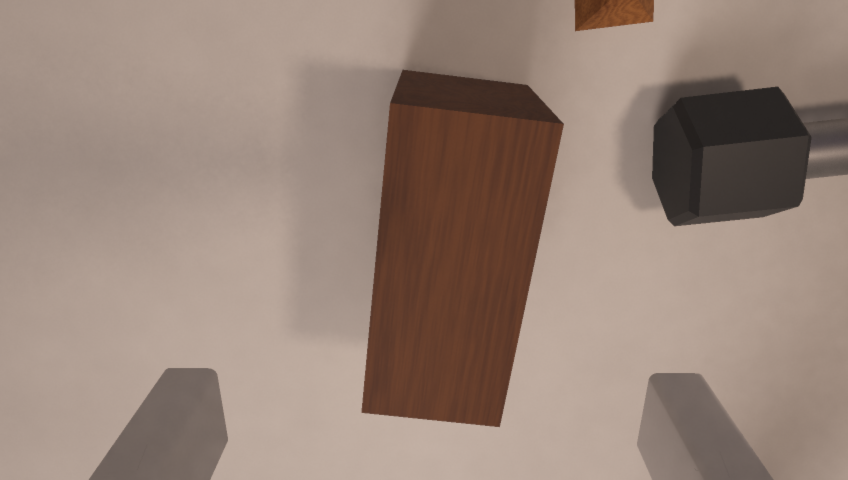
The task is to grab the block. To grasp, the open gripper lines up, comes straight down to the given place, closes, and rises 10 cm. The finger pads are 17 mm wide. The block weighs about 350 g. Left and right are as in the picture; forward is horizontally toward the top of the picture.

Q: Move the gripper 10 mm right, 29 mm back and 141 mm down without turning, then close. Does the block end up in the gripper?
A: Yes.

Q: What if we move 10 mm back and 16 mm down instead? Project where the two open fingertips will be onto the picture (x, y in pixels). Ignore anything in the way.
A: (253, 396) and (611, 399)
